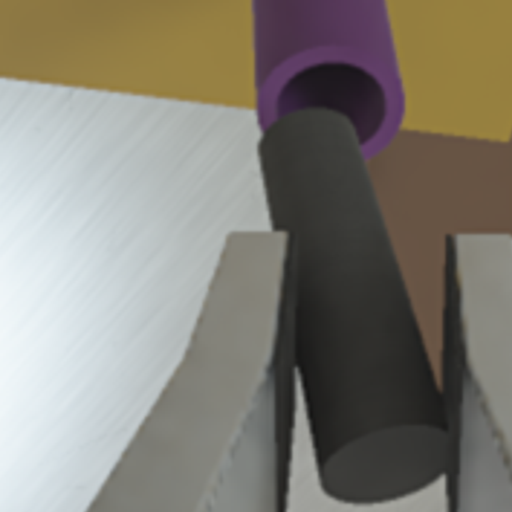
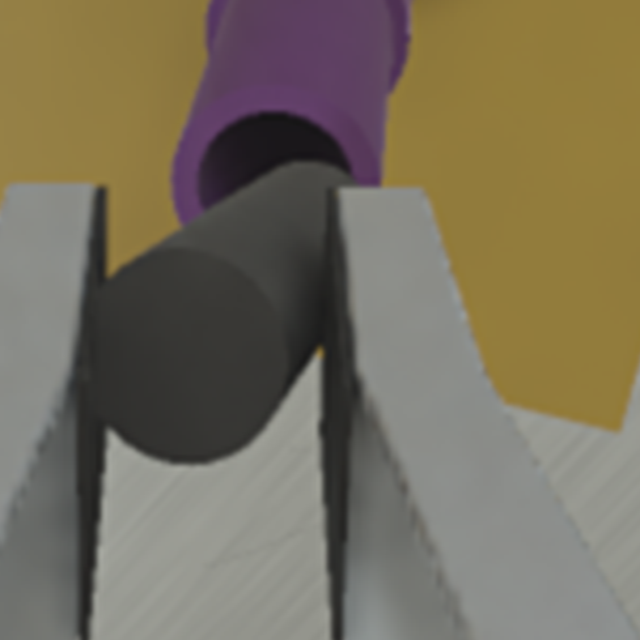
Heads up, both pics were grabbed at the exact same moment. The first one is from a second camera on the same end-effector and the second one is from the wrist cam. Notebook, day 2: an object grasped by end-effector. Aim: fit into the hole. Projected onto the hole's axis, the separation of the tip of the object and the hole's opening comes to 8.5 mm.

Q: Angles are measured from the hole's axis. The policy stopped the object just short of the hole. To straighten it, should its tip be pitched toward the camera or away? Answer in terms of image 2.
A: Its tip should be pitched toward the camera.
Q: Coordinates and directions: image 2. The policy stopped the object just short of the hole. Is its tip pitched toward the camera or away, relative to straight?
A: Its tip is pitched away from the camera.
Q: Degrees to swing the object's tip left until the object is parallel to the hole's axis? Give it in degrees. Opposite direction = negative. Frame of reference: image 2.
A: +9
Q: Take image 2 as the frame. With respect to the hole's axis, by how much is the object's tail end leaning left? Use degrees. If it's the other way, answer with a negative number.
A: +9
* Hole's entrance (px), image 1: (331,108)
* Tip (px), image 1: (306,143)
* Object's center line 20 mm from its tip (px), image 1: (338,268)
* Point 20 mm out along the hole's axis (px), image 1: (342,203)
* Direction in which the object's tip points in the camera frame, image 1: [-0.23, -0.64, 0.73]
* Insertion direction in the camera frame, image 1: [-0.10, -0.48, 0.87]
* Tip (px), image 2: (309,232)
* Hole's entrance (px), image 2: (275,186)
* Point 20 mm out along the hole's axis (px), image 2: (256,275)
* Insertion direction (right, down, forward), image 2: [0.10, -0.19, 0.98]
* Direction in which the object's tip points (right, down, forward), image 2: [0.22, 0.02, 0.97]
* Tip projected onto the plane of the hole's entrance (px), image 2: (314,196)
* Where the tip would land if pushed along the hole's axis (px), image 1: (303,105)
